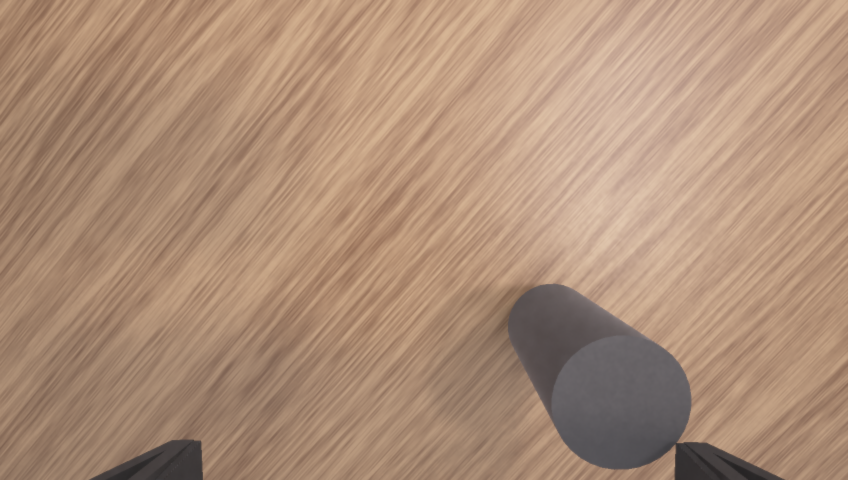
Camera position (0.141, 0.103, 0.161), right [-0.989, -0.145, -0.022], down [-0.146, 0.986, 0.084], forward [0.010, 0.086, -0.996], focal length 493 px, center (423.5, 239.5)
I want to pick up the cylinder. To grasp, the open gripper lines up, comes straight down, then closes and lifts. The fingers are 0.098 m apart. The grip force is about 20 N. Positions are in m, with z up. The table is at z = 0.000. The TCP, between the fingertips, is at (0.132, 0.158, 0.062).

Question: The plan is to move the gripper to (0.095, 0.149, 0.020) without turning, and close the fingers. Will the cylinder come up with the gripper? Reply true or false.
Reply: true
